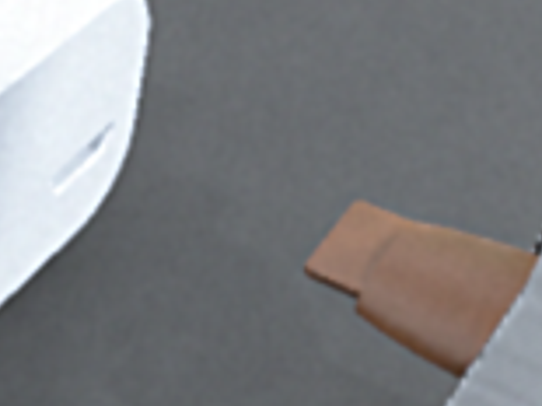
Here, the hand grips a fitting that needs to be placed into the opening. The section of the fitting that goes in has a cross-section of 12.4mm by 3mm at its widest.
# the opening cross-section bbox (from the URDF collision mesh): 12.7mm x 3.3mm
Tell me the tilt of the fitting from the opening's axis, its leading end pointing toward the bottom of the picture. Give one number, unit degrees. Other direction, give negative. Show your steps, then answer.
Leading end at (327, 241)
10 mm back along its center line: (423, 283)
If it were straight, that would be at (422, 286)
The difference has a component of 3.1 px toward the top of the picture
At about 10.56 px/mm, that's 3.1 / 10.56 = 0.3 mm
Its tail end leans asin(0.3 / 10) = 2° that way, so its leading end points toward the bottom of the picture
Final answer: 2
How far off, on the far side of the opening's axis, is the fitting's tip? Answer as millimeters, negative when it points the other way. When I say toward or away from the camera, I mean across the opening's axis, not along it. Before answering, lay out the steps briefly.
Leading end at (327, 241), opening at (81, 160)
Gap along the axis ≈ 29.6 mm
Pushed straight in, it lands at (84, 127)
Its miss has a component of 12.5 px to the near side
Scale that way ≈ 3.31 px/mm
Offset = 12.5 / 3.31 = 3.8 mm
Final answer: -3.8
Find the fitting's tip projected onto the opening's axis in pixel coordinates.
(316, 274)
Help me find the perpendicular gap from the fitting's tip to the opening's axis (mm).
5.1
